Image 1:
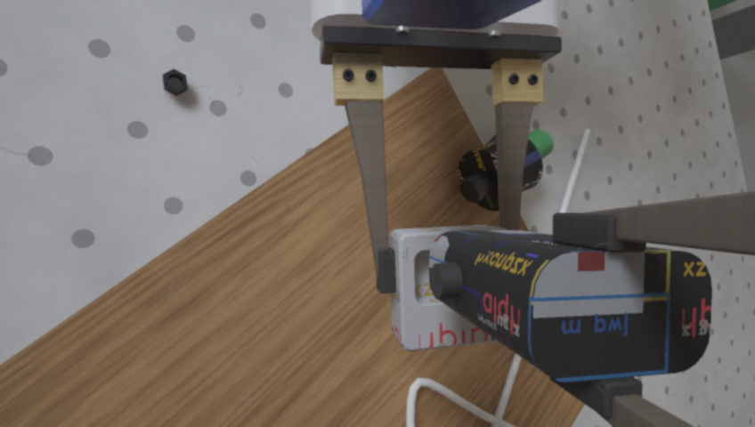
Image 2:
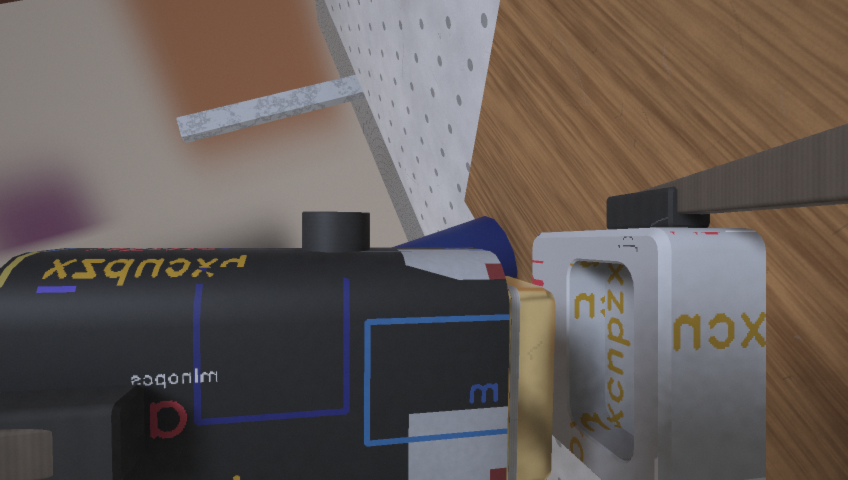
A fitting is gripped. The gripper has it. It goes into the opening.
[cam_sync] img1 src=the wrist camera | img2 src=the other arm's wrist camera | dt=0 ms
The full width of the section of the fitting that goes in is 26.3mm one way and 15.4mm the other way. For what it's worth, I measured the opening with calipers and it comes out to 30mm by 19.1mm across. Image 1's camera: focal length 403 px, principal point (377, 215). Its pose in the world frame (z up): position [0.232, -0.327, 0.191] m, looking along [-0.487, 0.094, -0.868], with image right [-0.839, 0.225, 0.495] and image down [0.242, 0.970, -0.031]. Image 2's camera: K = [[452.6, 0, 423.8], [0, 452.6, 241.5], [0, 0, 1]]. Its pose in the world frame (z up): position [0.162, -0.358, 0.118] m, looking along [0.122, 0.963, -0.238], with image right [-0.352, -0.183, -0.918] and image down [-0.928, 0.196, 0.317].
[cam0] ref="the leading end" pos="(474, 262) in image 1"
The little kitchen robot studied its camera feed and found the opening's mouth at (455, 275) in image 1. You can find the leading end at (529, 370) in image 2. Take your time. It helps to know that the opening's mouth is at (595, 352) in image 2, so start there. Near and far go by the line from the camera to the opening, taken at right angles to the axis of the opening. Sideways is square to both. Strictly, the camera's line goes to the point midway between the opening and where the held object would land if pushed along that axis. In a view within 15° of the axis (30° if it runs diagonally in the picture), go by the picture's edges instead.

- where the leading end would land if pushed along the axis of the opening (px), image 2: (621, 365)

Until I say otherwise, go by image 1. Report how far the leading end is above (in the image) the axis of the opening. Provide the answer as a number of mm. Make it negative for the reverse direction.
+6.4

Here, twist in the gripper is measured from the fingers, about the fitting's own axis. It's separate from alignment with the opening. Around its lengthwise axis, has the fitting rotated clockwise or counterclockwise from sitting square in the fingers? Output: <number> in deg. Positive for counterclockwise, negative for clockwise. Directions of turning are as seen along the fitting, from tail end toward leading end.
0

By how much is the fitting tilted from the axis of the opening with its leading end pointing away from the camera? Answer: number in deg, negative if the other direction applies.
0
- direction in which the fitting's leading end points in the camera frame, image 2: [0.98, 0.00, 0.20]
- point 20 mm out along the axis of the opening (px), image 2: (481, 357)

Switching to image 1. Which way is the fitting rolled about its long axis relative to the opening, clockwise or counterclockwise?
clockwise

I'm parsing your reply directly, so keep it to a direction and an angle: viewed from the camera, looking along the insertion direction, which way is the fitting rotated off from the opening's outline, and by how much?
clockwise 3°
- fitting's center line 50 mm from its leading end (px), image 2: (151, 393)
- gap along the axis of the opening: 15.0 mm

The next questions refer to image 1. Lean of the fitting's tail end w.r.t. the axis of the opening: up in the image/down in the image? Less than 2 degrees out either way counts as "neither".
neither
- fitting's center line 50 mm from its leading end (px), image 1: (583, 300)
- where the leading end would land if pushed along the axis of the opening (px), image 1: (456, 255)
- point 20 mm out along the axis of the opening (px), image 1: (481, 288)

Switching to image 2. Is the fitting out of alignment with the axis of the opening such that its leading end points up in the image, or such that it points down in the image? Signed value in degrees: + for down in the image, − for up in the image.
0
